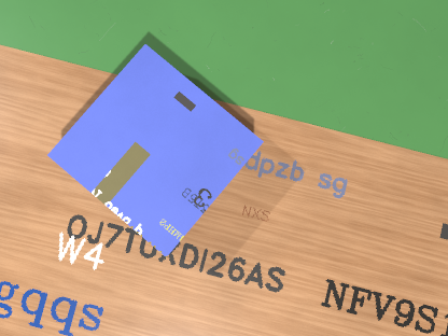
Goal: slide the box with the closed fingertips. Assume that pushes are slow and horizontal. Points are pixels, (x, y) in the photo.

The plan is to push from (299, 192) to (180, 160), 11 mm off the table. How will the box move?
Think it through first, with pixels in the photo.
In the photo, it goes mostly left.
The center of mass is at (156, 152).
The push's line passes through the center of mass.
Pushing left, through the center of mass, slides it with almost no turn.
Answer: It slides along with almost no turn.
